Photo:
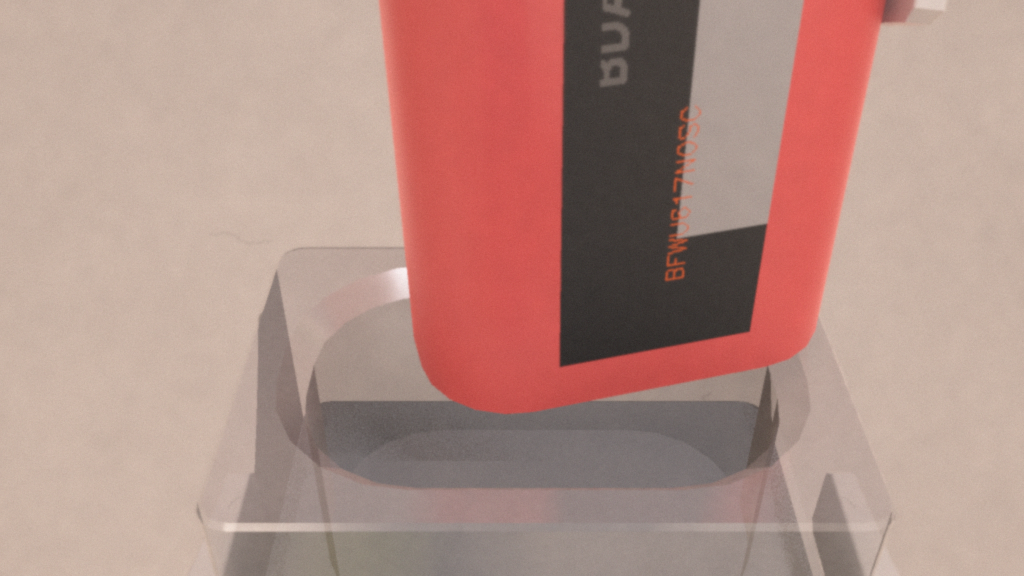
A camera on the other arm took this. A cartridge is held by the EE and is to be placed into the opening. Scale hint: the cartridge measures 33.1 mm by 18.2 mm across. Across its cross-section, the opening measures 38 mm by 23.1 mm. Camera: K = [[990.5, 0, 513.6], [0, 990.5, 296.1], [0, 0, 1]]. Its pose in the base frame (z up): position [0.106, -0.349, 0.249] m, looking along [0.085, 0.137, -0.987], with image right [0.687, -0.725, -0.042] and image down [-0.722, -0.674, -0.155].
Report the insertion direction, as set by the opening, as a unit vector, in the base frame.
[-0.52, -0.45, -0.72]
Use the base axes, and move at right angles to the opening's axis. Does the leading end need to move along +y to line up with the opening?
yes
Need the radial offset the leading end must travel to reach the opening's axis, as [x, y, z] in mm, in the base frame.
[-6.2, 2.3, 3.0]
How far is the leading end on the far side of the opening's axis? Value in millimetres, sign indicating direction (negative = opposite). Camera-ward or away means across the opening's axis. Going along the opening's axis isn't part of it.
5
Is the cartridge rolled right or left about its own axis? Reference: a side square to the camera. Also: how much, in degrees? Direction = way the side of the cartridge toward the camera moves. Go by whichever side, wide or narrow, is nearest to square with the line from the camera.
right, 21°
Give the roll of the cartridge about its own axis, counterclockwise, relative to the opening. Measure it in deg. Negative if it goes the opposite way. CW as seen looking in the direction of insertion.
14
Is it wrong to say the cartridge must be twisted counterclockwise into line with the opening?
Yes
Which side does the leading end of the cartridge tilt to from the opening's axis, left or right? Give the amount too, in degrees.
right, 1°
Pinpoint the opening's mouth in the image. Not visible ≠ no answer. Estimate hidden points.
(541,362)
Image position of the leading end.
(613,326)
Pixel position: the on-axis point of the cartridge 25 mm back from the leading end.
(628,43)
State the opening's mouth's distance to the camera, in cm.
8.0 cm
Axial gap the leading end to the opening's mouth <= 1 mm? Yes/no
yes
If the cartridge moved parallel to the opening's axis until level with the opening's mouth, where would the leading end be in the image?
(612,330)
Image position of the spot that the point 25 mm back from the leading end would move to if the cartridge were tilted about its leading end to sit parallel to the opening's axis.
(635,43)
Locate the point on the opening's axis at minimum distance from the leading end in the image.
(541,358)
